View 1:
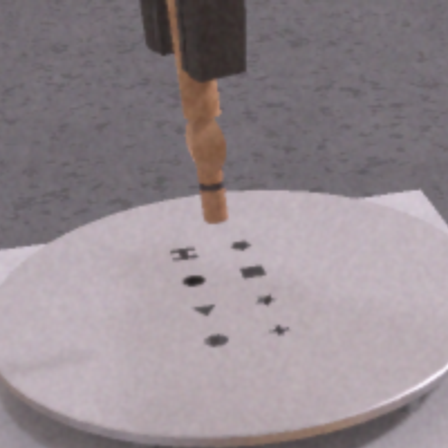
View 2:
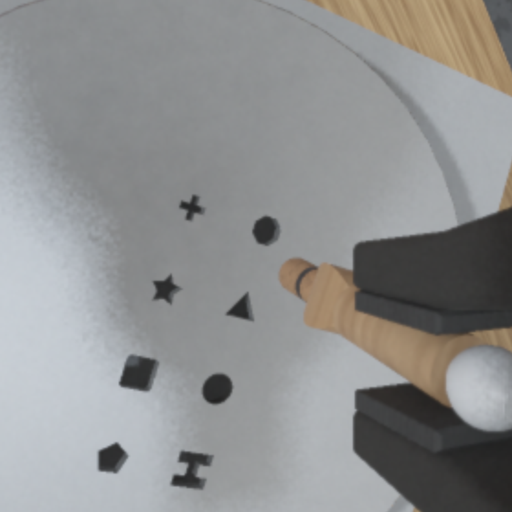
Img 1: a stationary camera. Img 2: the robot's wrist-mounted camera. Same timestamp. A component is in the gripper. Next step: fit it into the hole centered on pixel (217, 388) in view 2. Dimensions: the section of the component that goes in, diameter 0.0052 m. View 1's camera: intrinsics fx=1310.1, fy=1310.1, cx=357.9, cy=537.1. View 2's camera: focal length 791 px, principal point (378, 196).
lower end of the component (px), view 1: (216, 219)
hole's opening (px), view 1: (193, 280)
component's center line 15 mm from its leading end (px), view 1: (206, 149)
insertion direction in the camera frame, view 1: [0.03, 0.78, 0.63]
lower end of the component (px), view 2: (294, 274)
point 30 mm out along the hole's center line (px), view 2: (277, 444)
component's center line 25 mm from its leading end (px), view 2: (369, 317)
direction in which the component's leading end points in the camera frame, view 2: [-0.46, -0.13, 0.88]
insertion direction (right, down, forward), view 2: [-0.47, -0.05, 0.88]
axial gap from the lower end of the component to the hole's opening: 25.9 mm
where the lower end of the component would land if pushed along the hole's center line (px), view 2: (240, 253)
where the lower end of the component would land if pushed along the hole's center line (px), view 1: (227, 326)
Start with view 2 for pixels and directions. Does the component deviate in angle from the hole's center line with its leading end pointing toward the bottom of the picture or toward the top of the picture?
up
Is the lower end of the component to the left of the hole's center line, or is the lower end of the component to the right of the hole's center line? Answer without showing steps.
right
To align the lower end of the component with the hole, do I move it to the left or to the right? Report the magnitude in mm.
4.5 mm left
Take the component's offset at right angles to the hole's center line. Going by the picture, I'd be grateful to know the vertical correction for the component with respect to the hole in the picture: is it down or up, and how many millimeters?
Down, 23.9 mm
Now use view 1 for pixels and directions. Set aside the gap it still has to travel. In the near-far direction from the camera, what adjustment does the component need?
Move it farther from the camera.
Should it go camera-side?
No.
